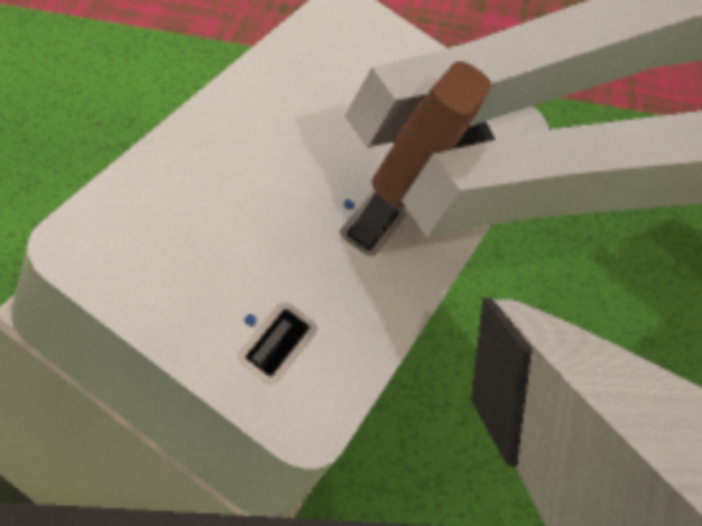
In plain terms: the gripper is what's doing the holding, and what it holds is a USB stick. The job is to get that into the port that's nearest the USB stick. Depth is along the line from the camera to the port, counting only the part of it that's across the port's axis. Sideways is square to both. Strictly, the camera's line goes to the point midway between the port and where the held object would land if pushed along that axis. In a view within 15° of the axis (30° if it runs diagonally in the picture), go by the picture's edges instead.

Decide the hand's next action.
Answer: It's lined up and straight, so guide it straight in.
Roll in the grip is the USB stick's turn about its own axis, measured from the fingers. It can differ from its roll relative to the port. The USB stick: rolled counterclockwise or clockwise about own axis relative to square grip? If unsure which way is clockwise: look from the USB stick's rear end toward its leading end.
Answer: Counterclockwise
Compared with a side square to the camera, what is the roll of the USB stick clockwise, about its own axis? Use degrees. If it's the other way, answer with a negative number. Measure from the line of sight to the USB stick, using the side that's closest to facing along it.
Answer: 4
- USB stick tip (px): (373, 222)
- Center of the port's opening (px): (373, 223)
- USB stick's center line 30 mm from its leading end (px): (449, 107)
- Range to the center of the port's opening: 18.4 cm
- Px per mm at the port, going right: 5.7
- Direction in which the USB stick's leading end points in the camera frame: [-0.32, 0.62, 0.72]
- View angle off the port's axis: 46°
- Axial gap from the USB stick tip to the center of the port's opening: 0.0002 m
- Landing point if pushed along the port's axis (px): (373, 223)
